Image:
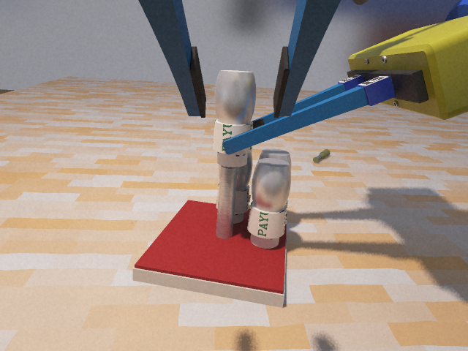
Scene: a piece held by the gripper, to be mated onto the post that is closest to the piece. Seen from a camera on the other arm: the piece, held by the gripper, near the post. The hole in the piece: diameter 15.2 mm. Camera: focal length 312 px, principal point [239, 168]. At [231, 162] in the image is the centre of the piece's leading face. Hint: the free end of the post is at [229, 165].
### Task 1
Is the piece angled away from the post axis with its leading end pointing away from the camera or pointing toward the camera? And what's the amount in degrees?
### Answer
away, 1 deg
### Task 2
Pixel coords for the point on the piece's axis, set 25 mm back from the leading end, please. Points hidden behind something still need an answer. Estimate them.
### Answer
[233, 132]
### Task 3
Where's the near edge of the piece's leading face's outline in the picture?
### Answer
[231, 167]
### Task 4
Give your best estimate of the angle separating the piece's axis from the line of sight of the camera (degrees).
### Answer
72 deg
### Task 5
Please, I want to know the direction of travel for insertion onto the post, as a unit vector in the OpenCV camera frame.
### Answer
[-0.08, 0.95, 0.30]
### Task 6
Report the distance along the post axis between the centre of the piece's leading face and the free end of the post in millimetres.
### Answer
3.0 mm
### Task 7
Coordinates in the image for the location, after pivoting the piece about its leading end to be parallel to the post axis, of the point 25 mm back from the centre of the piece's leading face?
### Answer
[234, 132]
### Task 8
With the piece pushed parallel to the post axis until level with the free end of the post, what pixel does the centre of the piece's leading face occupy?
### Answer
[231, 165]
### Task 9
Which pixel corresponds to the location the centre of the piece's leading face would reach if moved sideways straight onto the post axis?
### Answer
[229, 162]
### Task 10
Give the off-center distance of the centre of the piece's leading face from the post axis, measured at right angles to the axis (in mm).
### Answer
1.9 mm
